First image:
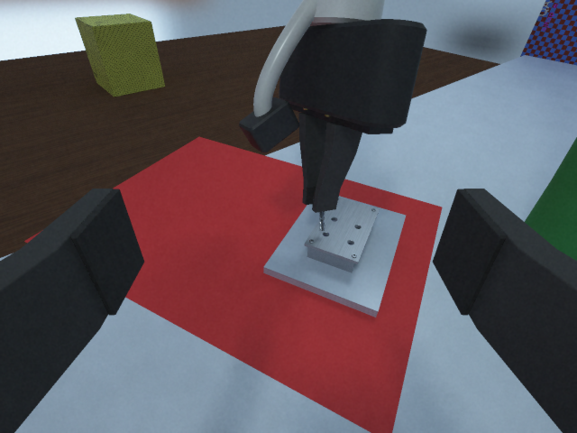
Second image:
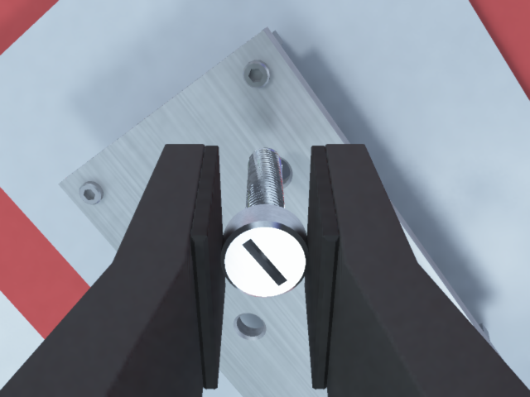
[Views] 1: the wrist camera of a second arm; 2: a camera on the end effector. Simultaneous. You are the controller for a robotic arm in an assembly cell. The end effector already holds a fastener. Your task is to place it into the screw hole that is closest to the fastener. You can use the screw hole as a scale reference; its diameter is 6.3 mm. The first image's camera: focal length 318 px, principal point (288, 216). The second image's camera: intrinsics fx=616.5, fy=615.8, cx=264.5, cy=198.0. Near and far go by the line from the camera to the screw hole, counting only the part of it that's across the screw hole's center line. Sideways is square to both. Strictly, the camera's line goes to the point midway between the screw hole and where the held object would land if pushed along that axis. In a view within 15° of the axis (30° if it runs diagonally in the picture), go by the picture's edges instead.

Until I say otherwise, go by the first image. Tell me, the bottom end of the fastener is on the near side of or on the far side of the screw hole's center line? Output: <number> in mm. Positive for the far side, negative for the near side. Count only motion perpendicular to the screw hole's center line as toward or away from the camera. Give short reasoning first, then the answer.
The first image: tip at (322, 229), screw hole at (326, 234)
The second image: tip at (264, 162), screw hole at (273, 173)
Let g be the gap along the axis, d the offset away from the first image's camera, and s the offset to the right in the first image
s ≈ -4.5 mm
In the first image it looks 4.0 mm out along the axis: 0.74 g + 0.67 d + 0.01 s = 4.0
In the second image it looks -2.2 mm across the axis (right is positive): 0.97 d - 0.26 s = -2.2
Solving: g = 8.6 mm, d = -3.5 mm
Final answer: -3.5

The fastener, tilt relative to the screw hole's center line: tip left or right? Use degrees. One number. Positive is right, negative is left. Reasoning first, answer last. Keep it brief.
Tip at (322, 229)
10 mm back along its center line: (322, 221)
If it were straight, that would be at (323, 222)
The difference has a component of 1.3 px left
At about 1.0 px/mm, that's 1.3 / 1.0 = 1.3 mm
Its rear end leans asin(1.3 / 10) = 7° that way, so its tip points right
Final answer: 7

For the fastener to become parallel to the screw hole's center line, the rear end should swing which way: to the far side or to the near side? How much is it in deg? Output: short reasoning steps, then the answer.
If it were straight, the fastener would be seen about 48° from end-on
It's seen about 57° from end-on
Its rear end leans 57 - 48 = 9° to the far side, so its tip points to the near side
Final answer: Near side, 9 degrees

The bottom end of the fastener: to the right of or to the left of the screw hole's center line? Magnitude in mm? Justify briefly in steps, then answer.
Tip at (322, 229), screw hole at (326, 234)
Gap along the axis ≈ 8.6 mm
Pushed straight in, it lands at (321, 235)
Its miss has a component of 4.3 px left
Scale that way ≈ 0.97 px/mm
Offset = 4.3 / 0.97 = 4.4 mm
Final answer: Left, 4.4 mm
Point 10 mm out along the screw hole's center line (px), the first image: (327, 226)
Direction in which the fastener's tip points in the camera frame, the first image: [0.07, 0.86, 0.50]
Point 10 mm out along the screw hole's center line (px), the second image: (263, 194)
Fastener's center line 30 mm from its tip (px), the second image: (264, 246)
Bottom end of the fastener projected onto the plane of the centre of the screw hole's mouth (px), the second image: (273, 145)

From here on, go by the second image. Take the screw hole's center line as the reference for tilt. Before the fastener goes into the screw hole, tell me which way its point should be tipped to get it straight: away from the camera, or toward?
Toward

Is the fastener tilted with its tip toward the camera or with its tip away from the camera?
It's tilted 5° with its tip away from the camera.
